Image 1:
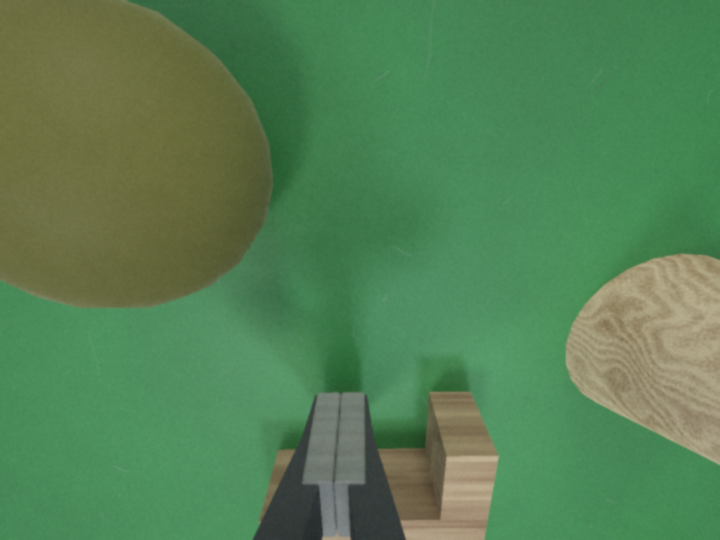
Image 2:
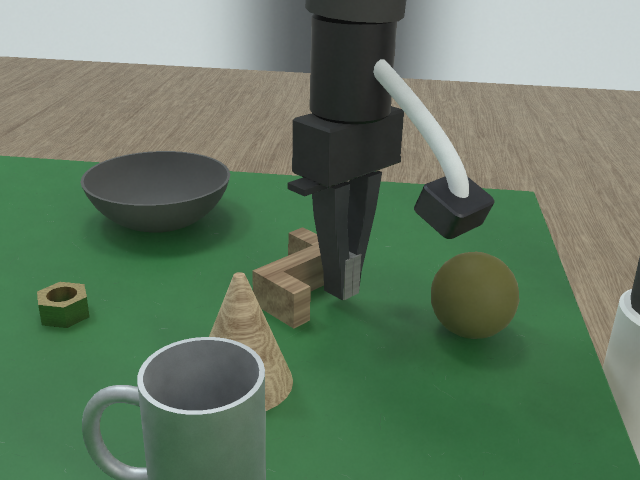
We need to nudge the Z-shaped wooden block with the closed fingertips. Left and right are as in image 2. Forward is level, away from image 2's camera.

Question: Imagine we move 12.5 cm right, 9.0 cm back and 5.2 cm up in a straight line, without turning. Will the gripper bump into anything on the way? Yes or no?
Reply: Yes
